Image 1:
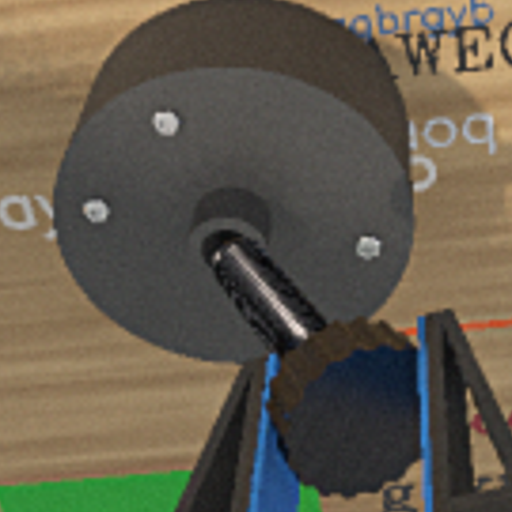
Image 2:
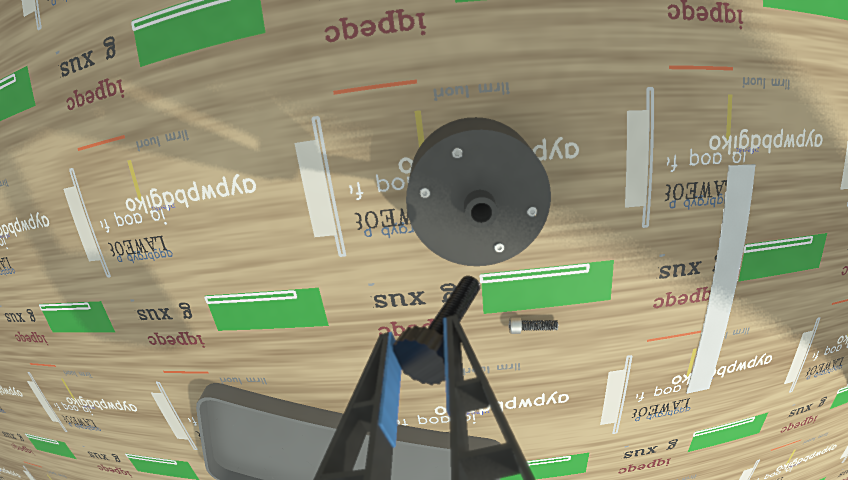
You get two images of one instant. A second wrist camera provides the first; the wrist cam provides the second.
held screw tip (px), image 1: (239, 262)
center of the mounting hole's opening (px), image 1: (227, 251)
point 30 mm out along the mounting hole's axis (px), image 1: (206, 376)
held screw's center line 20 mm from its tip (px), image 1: (293, 330)
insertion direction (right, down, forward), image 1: [0.00, -0.49, 0.87]
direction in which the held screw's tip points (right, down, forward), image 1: [-0.41, -0.31, 0.85]
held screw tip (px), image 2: (470, 283)
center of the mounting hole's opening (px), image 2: (481, 212)
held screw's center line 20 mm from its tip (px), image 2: (448, 318)
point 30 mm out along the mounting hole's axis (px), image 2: (488, 245)
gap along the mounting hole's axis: 26 mm
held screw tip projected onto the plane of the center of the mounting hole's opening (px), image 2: (467, 251)
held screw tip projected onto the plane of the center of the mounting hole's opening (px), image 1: (254, 161)
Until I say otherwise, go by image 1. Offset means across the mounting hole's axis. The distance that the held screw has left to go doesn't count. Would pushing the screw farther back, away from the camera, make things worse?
No
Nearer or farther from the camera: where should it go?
farther
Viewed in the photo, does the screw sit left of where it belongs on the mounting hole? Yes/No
No
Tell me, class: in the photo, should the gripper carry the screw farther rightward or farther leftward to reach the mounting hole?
It should carry it farther leftward.
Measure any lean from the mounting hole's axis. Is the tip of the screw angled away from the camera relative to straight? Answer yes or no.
yes
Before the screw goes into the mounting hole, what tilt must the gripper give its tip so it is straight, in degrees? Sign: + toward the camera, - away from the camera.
+13.6°
